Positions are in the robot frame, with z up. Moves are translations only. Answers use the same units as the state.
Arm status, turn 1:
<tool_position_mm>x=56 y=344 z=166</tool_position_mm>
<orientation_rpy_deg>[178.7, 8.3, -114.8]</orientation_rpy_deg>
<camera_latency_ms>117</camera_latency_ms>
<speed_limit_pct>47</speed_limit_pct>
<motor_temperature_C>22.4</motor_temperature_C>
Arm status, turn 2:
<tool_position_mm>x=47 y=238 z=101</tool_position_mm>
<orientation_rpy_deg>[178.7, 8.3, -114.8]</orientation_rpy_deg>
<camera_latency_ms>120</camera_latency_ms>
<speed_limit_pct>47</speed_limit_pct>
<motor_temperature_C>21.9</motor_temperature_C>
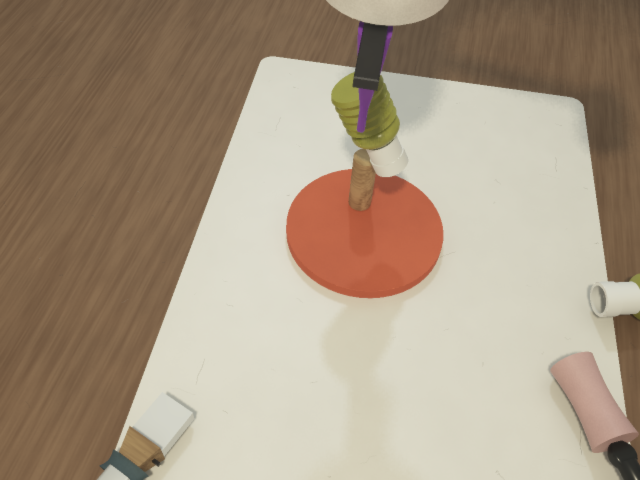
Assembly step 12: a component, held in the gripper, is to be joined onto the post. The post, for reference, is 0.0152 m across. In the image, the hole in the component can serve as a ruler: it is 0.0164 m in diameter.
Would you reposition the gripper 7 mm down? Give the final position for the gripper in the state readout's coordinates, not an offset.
x=47 y=238 z=94
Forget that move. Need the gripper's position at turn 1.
x=56 y=344 z=166
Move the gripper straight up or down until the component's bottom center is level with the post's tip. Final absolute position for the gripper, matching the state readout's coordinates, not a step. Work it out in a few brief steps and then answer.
Now at x=47 y=238 z=101
Move by x=0 y=0 z=-8
x: 47 + 0 = 47
y: 238 + 0 = 238
z: 101 - 8 = 93
Answer: x=47 y=238 z=93
